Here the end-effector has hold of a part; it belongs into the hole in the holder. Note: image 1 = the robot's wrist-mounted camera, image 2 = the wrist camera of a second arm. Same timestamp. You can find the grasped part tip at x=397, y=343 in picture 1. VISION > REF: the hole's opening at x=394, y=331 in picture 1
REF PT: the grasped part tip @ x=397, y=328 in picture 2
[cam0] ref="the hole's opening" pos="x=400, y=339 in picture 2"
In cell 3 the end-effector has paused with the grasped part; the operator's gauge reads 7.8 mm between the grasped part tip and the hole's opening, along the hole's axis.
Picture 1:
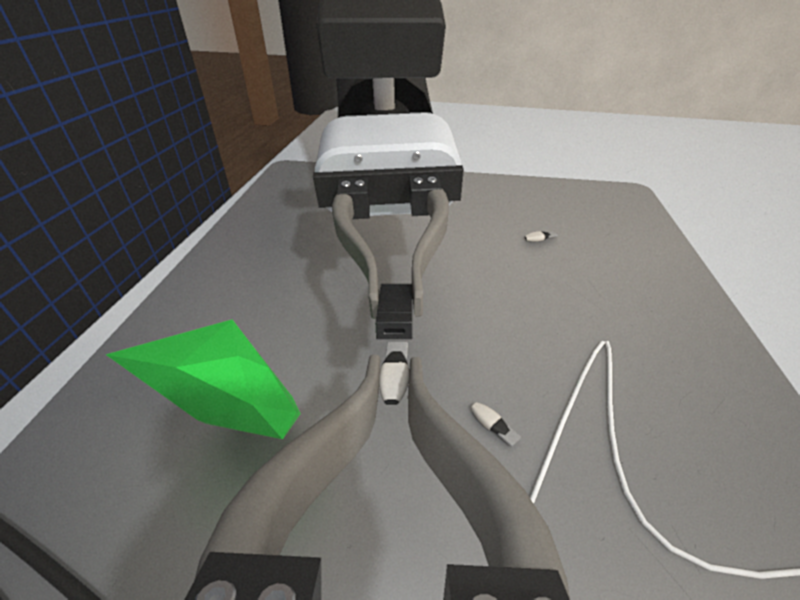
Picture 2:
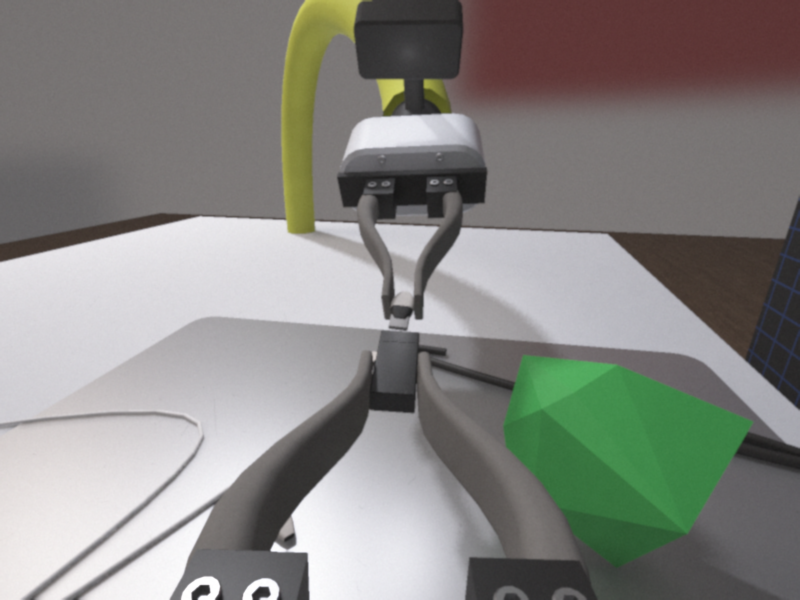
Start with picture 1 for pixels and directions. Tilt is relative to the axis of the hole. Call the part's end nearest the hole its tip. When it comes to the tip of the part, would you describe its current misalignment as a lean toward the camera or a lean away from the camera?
Toward

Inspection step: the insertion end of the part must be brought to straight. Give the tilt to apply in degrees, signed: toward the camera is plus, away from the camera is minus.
-3°

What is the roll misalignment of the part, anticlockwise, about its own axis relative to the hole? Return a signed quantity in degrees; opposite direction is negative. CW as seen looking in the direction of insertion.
3

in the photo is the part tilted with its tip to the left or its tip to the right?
right

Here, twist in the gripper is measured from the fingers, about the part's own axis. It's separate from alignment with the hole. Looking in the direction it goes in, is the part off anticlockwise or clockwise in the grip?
anticlockwise

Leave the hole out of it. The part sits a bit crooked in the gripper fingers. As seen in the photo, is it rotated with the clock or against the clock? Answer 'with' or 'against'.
against

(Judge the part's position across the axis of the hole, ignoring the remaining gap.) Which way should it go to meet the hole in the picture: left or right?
Left

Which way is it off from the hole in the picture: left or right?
Right

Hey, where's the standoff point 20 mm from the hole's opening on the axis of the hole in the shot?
x=392, y=362

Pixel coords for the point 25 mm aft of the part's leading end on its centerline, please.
x=392, y=391

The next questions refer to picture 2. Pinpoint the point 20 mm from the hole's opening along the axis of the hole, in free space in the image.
x=403, y=311

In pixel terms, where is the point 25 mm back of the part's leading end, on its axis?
x=404, y=298

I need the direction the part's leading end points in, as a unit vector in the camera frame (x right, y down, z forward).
[-0.11, 0.48, -0.87]

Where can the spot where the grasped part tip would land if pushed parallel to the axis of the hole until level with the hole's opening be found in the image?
x=396, y=340

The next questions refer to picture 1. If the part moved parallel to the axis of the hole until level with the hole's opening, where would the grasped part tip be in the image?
x=398, y=332
